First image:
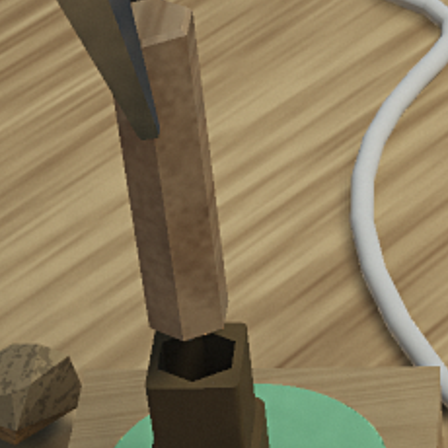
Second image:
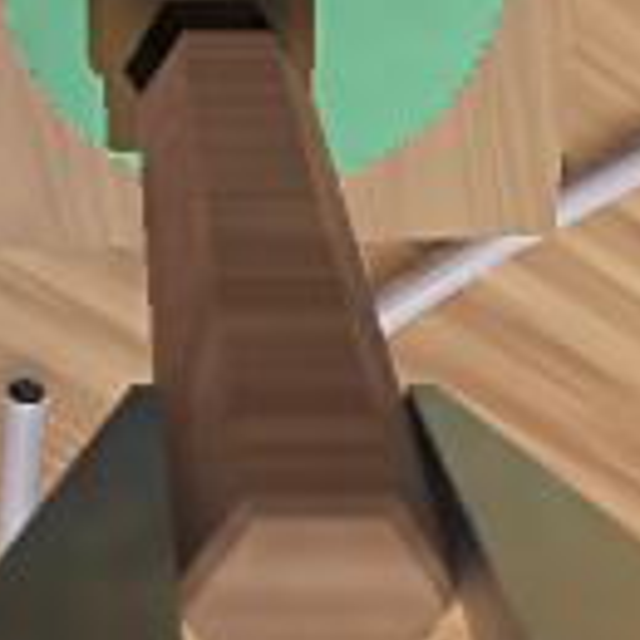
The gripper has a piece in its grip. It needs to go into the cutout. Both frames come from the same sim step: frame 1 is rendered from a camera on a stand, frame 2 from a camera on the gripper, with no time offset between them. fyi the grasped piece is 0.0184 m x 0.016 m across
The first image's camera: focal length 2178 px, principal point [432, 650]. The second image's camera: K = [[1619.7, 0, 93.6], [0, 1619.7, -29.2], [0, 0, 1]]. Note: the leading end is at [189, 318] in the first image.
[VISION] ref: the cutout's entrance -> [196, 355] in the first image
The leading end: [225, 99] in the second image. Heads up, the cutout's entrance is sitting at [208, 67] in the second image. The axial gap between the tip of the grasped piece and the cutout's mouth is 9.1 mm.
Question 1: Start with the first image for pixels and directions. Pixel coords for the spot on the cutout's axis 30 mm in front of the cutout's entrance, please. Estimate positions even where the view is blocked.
[180, 240]
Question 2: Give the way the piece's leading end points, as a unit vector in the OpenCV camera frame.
[0.03, 0.70, 0.72]
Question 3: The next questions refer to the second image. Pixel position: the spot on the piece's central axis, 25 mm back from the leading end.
[247, 224]
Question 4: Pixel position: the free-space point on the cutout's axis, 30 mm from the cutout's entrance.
[231, 207]
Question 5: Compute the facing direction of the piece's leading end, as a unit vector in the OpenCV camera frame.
[0.00, -0.37, 0.93]
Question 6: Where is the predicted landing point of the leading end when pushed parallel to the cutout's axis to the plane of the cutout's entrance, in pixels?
[218, 62]
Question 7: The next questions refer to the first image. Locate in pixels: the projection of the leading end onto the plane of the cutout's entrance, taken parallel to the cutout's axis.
[194, 352]
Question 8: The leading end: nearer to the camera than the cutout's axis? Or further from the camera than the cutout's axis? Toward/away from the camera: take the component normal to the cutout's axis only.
further
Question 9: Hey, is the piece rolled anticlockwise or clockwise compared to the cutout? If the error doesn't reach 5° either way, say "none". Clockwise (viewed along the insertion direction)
none
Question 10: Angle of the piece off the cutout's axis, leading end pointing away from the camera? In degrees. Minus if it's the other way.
0
